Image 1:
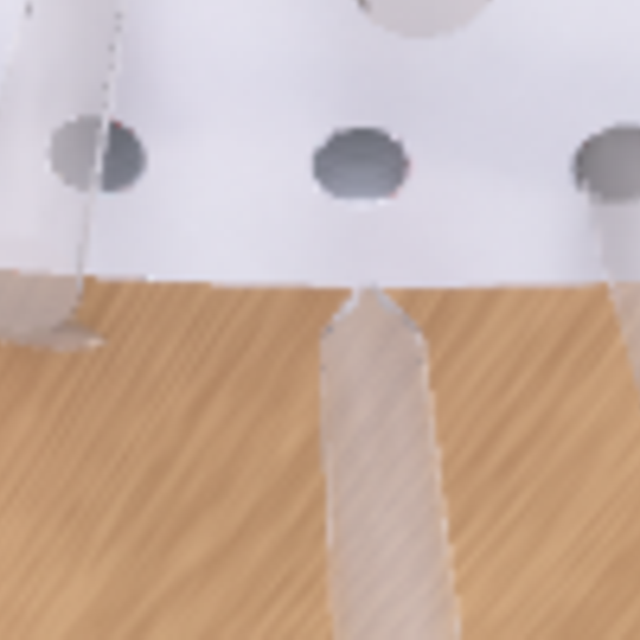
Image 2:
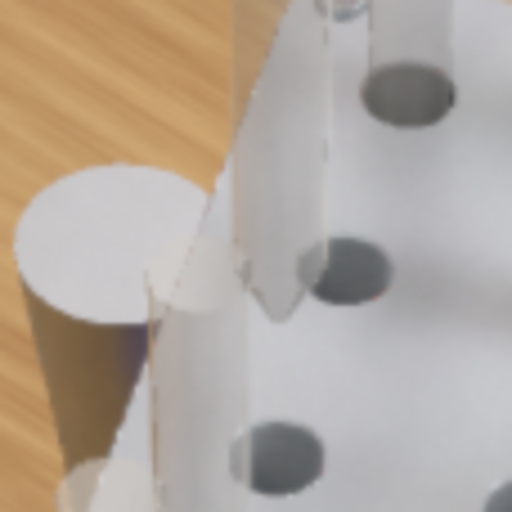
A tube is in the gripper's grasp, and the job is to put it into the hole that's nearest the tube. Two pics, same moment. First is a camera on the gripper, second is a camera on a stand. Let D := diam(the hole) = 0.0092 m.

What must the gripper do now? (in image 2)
It's lined up and straight, so guide it straight in.
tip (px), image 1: [367, 292]
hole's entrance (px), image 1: [360, 168]
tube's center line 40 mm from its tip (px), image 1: [395, 619]
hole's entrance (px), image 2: [276, 456]
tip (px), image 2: [279, 314]
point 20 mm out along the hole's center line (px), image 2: [277, 318]
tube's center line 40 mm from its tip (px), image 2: [281, 5]
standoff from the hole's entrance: 20 mm
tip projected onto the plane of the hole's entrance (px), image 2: [278, 455]
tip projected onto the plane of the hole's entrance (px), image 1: [358, 167]
